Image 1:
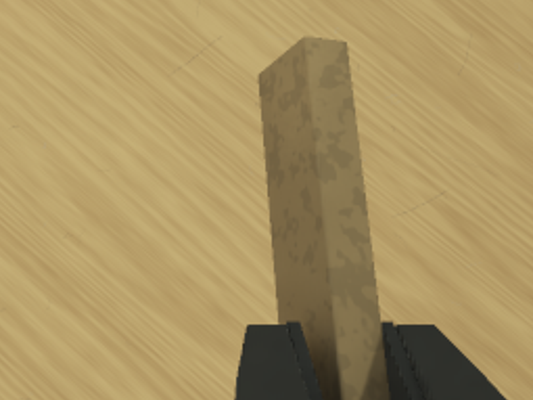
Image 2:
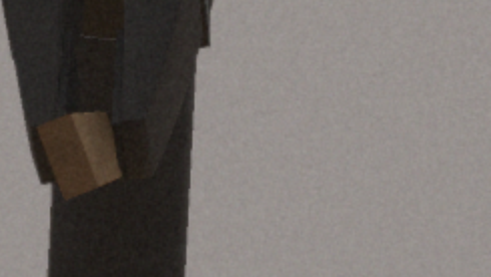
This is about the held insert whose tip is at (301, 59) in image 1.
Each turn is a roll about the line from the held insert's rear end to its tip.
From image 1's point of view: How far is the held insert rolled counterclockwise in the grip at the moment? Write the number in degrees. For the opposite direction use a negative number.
-18
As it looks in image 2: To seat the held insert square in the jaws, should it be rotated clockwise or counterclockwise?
clockwise
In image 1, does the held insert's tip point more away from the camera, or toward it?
away
